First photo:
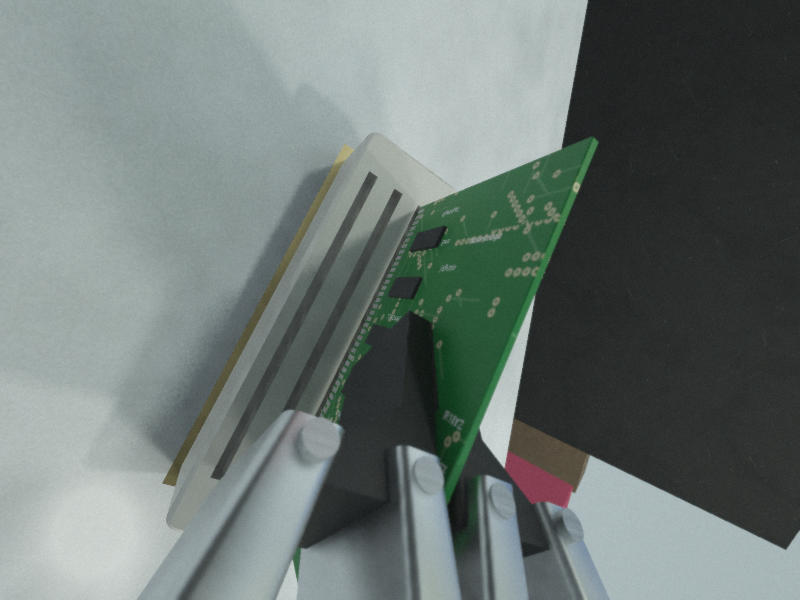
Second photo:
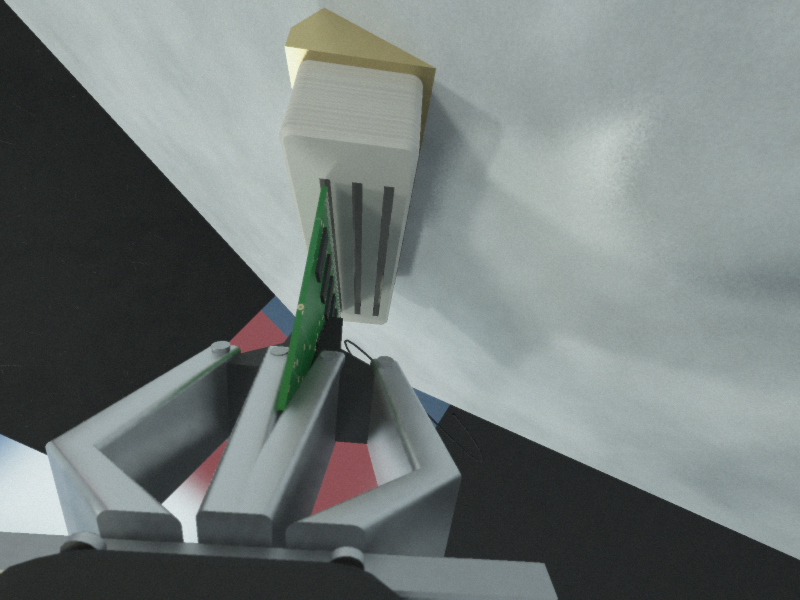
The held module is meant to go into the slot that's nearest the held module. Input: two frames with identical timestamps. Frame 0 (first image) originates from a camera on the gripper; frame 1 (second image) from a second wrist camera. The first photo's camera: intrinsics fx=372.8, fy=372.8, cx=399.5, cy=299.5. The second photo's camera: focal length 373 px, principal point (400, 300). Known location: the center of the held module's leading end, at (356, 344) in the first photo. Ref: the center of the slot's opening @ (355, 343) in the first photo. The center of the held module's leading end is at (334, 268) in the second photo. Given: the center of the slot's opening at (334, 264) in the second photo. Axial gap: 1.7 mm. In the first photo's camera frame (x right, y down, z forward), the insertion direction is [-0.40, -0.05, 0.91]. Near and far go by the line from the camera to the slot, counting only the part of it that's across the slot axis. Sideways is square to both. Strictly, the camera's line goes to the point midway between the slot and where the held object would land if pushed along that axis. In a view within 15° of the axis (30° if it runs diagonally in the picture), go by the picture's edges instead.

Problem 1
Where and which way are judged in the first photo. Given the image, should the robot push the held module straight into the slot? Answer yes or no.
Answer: Yes. It's lined up and straight, so slide it straight in.
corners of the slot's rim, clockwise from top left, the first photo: (416, 207), (424, 212), (287, 494), (277, 491)
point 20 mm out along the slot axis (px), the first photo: (379, 355)
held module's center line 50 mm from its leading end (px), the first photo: (445, 388)
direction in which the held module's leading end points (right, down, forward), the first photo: [-0.40, -0.04, 0.91]
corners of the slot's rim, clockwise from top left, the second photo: (319, 180), (330, 181), (342, 312), (336, 311)
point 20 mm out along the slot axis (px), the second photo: (326, 311)
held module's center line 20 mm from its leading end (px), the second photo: (326, 316)
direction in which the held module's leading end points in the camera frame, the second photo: [0.06, -0.90, 0.43]
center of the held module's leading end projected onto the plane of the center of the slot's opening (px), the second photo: (334, 264)
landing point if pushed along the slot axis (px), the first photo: (355, 343)
